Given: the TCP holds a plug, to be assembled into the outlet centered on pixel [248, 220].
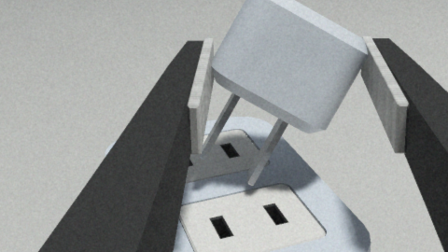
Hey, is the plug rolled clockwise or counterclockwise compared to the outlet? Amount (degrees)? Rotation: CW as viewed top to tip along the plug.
clockwise, 22 degrees
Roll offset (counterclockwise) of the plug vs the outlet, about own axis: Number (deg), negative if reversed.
-22
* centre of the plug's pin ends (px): [225, 167]
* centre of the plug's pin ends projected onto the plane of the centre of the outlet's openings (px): [226, 189]
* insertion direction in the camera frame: [0.02, 0.96, 0.27]
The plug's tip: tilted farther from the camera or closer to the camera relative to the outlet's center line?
closer
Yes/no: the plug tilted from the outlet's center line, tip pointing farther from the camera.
no
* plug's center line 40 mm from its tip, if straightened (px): [220, 4]
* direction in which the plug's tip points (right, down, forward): [-0.49, 0.87, 0.04]
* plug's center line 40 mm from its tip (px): [309, 20]
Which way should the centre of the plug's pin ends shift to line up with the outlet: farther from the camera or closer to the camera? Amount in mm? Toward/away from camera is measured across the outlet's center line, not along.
closer, 12.3 mm
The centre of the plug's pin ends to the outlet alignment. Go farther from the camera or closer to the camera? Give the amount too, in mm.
closer, 12.3 mm
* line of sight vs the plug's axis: 75 degrees
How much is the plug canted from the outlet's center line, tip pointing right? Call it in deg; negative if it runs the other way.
-31
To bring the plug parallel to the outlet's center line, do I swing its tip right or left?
right
